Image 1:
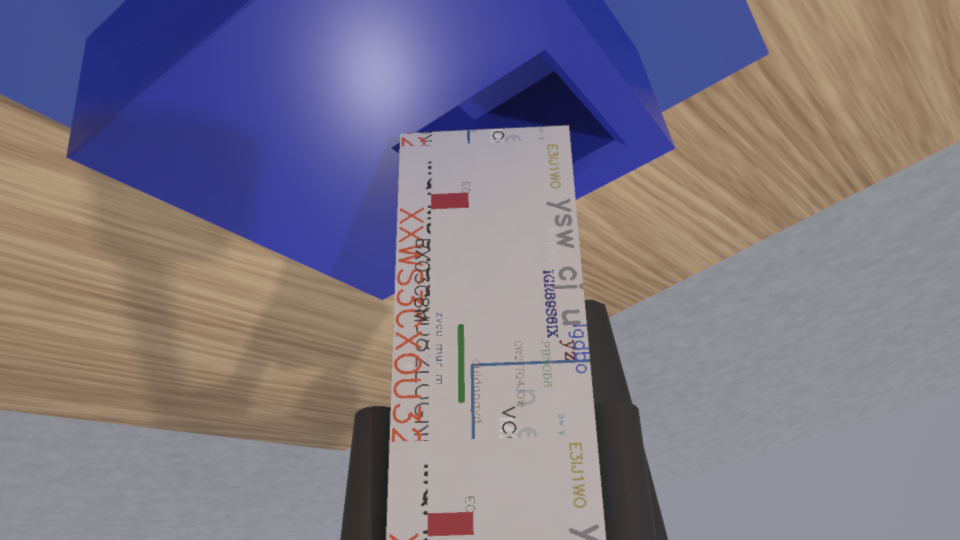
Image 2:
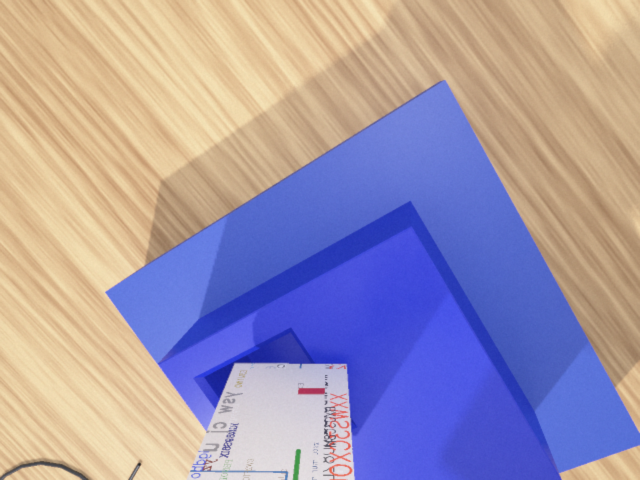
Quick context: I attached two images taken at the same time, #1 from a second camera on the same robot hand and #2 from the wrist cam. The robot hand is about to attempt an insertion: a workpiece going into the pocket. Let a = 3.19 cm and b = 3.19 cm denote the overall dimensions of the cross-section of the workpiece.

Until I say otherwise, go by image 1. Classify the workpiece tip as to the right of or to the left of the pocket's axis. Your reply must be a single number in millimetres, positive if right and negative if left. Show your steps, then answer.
Tip at [488, 175], pocket at [514, 147]
Gap along the axis ≈ 5.7 mm
Pushed straight in, it lands at [483, 154]
Its miss has a component of 32.1 px left
Scale that way ≈ 4.69 px/mm
Offset = 32.1 / 4.69 = 6.8 mm
So: -6.8
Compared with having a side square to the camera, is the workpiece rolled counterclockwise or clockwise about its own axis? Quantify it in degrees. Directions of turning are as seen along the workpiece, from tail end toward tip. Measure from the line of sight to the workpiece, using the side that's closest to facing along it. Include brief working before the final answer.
Across its tip, its midline runs from [412, 178] to [564, 171]
Square to the camera, that would run from [412, 177] to [563, 173]
So it's rolled about 2° counterclockwise
So: 2° counterclockwise
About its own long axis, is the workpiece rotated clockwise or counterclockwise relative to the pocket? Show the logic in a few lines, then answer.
Across its tip, its midline runs from [412, 178] to [564, 171]
Matched to the pocket, that would run from [428, 199] to [554, 148]
So it's rolled about 32° clockwise
So: Clockwise
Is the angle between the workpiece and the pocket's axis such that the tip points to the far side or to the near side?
Near side
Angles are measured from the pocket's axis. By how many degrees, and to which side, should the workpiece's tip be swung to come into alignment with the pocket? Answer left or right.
9 degrees, left
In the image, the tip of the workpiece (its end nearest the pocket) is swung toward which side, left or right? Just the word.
right
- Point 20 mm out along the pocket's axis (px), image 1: [533, 223]
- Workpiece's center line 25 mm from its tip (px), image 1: [491, 283]
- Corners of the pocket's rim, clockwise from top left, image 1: [404, 147], [541, 61], [617, 146], [494, 213]
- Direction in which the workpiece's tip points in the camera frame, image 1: [-0.03, -0.91, 0.42]
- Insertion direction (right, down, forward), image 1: [-0.17, -0.86, 0.49]
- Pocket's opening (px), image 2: [273, 402]
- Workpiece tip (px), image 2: [291, 413]
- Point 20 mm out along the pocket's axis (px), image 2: [255, 446]
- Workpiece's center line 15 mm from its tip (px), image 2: [287, 445]
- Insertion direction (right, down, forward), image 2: [0.16, -0.28, 0.95]
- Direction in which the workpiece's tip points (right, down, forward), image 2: [0.02, -0.21, 0.98]
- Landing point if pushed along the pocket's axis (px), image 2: [295, 402]
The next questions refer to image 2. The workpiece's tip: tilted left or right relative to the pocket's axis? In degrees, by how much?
6° left
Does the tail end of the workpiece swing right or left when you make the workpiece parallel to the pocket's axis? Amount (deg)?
6° left
